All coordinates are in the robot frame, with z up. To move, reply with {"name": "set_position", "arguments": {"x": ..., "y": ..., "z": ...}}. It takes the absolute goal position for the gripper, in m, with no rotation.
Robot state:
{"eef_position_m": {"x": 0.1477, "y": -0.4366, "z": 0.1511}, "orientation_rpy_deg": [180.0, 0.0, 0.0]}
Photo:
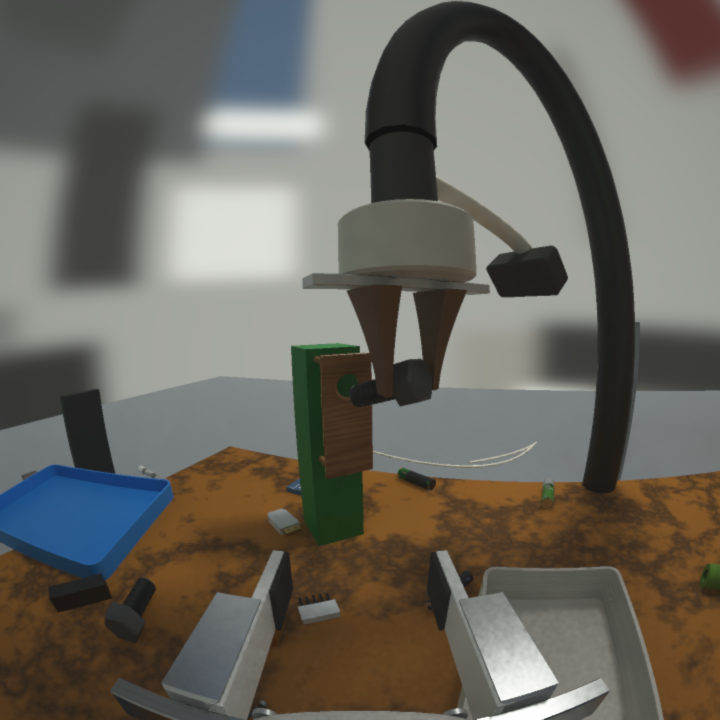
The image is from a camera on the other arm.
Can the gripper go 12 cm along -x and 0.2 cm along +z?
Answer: {"name": "set_position", "arguments": {"x": 0.0277, "y": -0.4366, "z": 0.1531}}

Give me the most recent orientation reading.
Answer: [180.0, 0.0, 0.0]
